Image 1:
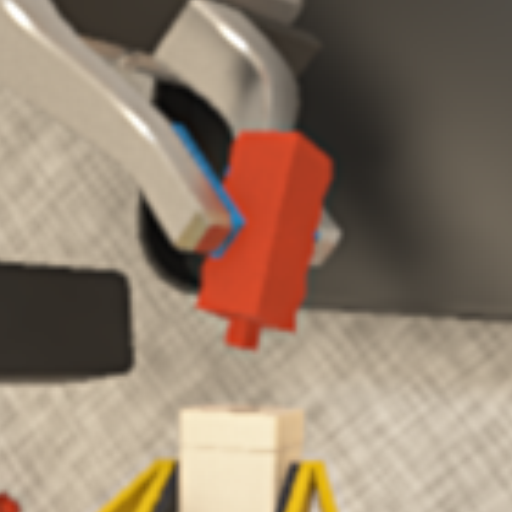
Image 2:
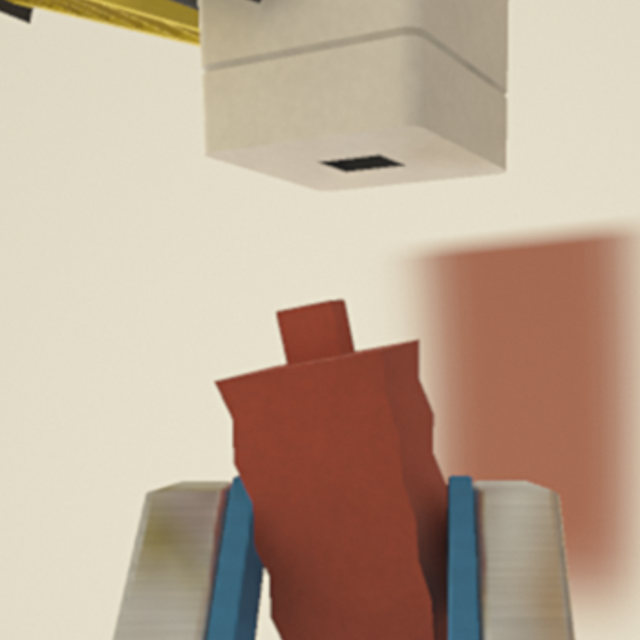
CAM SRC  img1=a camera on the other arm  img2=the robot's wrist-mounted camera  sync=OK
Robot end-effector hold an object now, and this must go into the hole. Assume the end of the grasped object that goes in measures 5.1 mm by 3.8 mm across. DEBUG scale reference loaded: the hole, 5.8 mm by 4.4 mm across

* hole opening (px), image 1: (244, 409)
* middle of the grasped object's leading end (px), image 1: (240, 347)
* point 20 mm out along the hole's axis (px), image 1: (249, 294)
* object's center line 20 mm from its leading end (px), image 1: (265, 233)
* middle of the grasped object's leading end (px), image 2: (310, 304)
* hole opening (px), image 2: (362, 163)
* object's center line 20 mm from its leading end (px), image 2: (357, 526)
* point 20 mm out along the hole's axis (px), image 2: (365, 413)
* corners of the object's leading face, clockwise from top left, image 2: (274, 311), (330, 299), (345, 298), (291, 309)
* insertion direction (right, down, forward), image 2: [0.00, -0.99, -0.17]
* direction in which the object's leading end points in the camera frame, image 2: [-0.19, -0.96, -0.21]
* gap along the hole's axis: 10.8 mm
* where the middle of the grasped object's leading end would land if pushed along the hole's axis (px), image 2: (307, 172)
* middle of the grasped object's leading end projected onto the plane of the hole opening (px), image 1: (238, 412)
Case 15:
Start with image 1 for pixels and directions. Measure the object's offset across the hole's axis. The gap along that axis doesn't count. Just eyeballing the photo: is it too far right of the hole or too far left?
It's too far left.
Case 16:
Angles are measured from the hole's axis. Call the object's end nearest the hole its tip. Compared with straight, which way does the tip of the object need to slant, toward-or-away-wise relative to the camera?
Away from the camera
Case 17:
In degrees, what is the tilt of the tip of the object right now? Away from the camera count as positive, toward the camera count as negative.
-5.6°
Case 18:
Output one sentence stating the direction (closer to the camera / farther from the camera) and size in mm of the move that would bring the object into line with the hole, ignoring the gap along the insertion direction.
Move it 5.7 mm farther from the camera.
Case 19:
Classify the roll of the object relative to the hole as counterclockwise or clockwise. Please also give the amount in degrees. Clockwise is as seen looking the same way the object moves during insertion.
12.4° clockwise
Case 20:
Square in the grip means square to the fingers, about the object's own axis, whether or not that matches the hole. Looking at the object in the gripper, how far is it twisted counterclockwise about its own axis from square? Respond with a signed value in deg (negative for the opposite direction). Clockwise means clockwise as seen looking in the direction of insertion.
+14.0
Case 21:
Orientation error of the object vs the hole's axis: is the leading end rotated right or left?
left
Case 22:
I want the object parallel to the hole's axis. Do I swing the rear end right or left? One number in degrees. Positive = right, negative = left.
-9.4
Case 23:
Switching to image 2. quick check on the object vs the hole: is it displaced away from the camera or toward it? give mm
away from the camera, 3.7 mm
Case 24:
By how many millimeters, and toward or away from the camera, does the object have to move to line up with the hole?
3.7 mm toward the camera.
